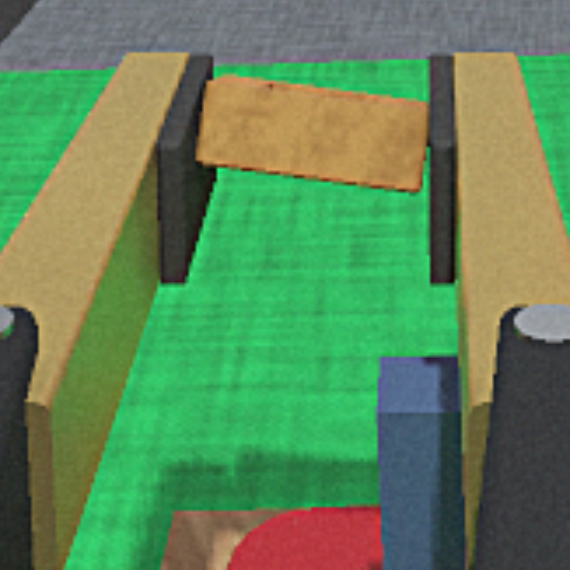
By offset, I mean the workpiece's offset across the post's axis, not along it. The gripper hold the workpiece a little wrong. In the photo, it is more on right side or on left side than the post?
Left side

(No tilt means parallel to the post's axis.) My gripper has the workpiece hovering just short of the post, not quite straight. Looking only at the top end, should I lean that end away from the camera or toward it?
Toward the camera.

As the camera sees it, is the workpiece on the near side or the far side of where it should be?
the far side

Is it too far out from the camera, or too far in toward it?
Too far out from the camera, 10.8 mm.

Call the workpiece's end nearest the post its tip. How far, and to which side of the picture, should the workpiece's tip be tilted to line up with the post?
11° to the right
